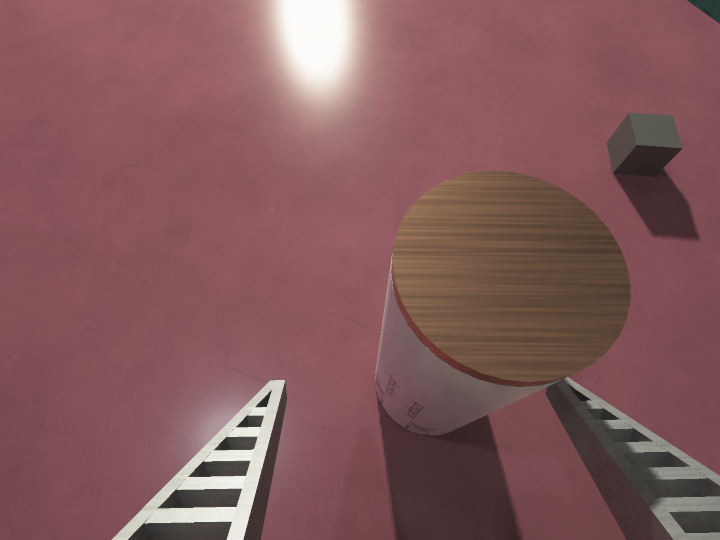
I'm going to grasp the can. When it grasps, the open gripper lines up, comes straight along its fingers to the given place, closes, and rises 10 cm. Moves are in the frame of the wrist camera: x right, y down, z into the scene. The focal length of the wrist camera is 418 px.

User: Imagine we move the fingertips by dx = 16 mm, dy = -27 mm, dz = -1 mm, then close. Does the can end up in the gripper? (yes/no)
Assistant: yes

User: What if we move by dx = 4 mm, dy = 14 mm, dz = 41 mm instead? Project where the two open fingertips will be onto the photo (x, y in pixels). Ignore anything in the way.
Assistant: (312, 395) and (512, 391)

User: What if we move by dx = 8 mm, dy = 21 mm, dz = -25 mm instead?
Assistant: (300, 499) and (621, 492)
